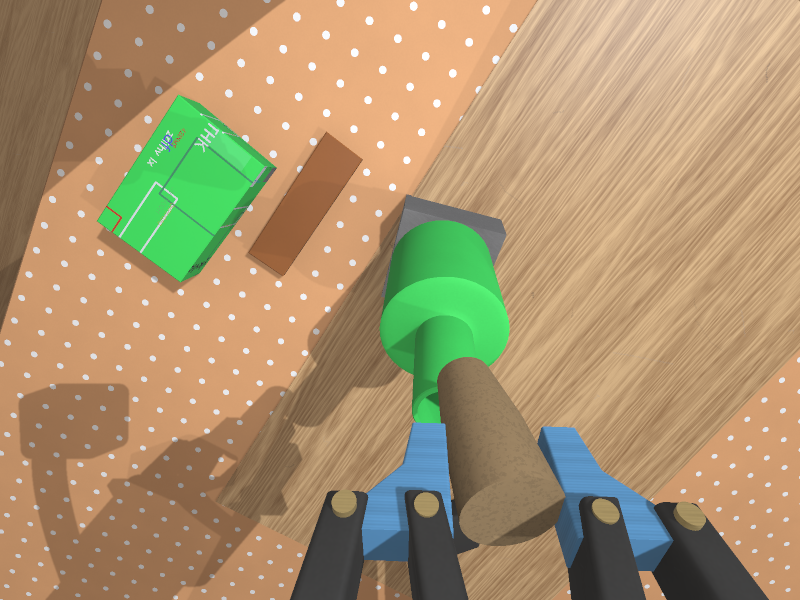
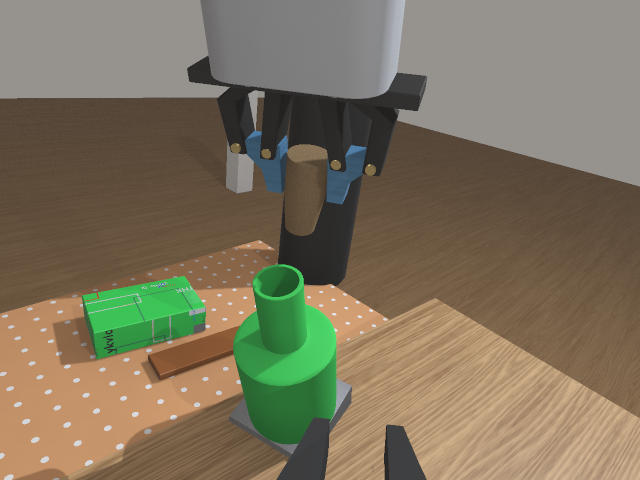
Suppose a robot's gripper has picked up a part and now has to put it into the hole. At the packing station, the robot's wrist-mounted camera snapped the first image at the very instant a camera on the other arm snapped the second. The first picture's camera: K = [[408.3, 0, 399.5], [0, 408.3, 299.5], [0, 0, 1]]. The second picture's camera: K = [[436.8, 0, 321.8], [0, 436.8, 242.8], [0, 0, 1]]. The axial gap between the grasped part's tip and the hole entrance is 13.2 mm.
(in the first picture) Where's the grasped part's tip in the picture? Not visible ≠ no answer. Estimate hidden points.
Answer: (463, 378)

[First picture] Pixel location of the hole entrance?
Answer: (447, 412)

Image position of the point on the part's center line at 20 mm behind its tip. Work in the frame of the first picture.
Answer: (483, 432)

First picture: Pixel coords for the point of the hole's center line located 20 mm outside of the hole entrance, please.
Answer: (450, 462)

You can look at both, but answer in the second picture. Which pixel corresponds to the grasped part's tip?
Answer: (299, 226)

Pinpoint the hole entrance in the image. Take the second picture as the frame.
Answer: (277, 281)

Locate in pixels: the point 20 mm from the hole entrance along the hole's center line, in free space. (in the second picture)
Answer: (274, 250)

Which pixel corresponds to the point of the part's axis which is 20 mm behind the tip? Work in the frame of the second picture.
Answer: (304, 194)

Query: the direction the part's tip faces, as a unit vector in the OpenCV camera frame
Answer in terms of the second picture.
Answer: [-0.15, 0.77, 0.63]

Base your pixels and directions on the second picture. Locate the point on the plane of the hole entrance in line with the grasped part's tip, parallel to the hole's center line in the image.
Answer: (301, 245)

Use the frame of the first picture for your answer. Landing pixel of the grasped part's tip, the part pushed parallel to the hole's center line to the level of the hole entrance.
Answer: (460, 349)

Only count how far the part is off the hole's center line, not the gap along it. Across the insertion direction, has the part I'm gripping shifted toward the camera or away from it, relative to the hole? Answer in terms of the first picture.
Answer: It has shifted toward the camera.

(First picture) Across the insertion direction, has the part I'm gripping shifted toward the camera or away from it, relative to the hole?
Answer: It has shifted toward the camera.

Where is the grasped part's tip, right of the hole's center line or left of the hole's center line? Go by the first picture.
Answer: Right

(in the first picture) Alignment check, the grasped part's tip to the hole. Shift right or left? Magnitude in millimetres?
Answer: 5.8 mm left

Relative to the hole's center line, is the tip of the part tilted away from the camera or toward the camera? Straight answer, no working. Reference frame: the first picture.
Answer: Away

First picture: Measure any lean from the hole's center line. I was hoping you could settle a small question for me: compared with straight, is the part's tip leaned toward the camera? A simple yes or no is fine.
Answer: No

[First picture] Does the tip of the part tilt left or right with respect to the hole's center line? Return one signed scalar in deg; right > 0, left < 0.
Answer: -9.5

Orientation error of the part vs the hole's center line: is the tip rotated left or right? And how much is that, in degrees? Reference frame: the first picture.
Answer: 9.5 degrees left
